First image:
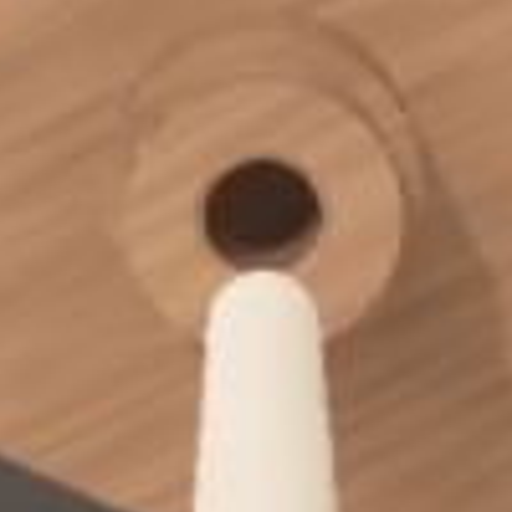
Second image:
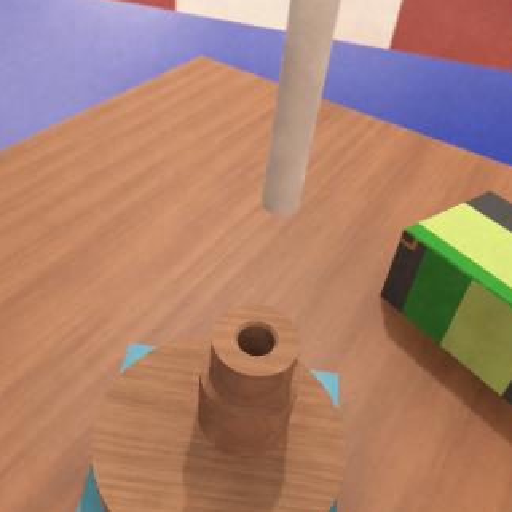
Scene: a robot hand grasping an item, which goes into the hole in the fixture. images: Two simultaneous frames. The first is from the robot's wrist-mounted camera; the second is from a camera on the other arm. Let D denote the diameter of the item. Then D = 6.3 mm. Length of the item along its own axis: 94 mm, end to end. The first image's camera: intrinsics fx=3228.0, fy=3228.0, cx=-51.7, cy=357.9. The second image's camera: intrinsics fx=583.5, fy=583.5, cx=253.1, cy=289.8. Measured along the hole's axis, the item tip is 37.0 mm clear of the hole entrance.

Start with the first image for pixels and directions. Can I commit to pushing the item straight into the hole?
Yes. It's lined up and straight, so guide it straight in.
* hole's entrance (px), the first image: (262, 219)
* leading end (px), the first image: (263, 325)
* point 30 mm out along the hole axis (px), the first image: (263, 302)
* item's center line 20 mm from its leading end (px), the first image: (264, 401)
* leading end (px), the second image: (280, 203)
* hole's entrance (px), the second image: (256, 338)
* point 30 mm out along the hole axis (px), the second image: (274, 234)
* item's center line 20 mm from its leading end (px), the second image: (299, 92)
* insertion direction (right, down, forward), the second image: [-0.10, 0.67, 0.74]
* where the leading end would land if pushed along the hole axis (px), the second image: (256, 338)
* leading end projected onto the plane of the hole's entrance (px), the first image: (262, 219)
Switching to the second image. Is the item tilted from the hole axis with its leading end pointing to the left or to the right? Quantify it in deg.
0.0 degrees
